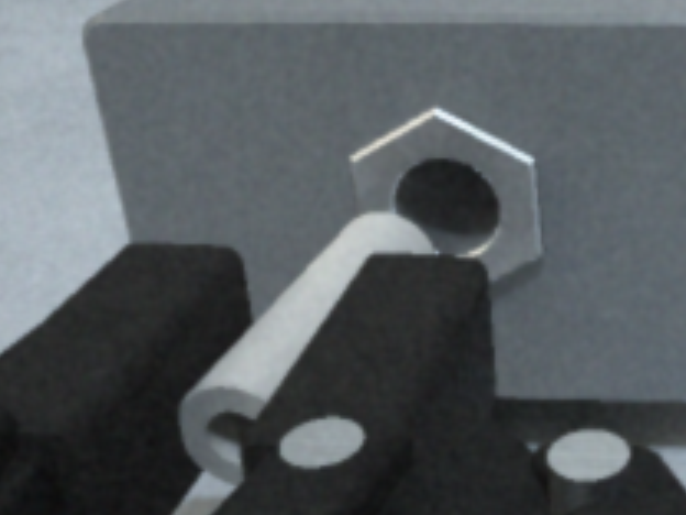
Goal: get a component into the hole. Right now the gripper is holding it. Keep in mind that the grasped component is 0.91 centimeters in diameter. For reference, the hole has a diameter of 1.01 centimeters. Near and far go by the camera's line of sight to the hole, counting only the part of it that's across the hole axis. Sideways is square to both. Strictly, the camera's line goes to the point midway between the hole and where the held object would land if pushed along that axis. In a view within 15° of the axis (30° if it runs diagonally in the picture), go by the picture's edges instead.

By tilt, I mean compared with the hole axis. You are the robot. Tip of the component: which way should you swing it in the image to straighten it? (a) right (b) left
b
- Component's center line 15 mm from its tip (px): (314, 346)
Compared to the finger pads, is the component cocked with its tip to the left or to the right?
Right
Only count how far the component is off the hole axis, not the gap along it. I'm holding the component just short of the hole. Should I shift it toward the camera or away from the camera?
I should shift it toward the camera.
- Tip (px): (388, 257)
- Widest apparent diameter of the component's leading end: 102 px
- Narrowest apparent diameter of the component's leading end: 83 px
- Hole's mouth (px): (446, 209)
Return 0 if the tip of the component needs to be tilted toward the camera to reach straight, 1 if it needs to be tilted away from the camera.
1
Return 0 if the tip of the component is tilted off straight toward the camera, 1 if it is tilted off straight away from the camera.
0
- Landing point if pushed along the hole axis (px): (411, 223)
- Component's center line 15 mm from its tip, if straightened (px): (329, 347)
